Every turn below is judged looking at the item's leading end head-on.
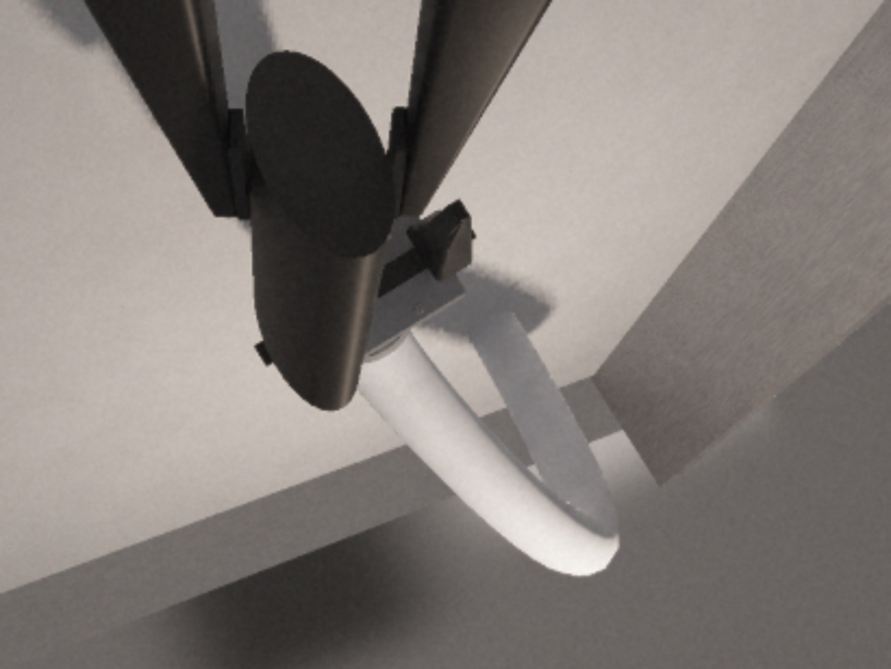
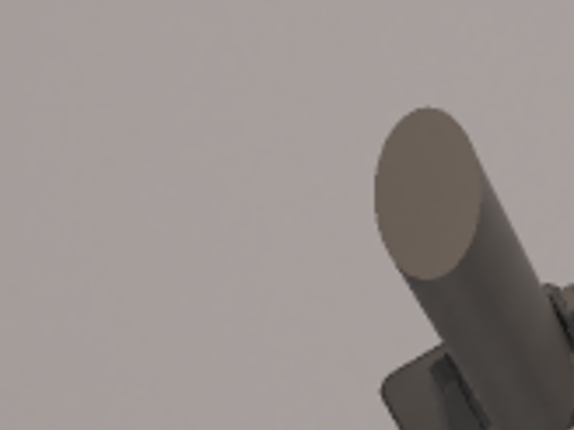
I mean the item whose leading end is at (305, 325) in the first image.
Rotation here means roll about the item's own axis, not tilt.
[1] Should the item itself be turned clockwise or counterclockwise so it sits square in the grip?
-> Counterclockwise
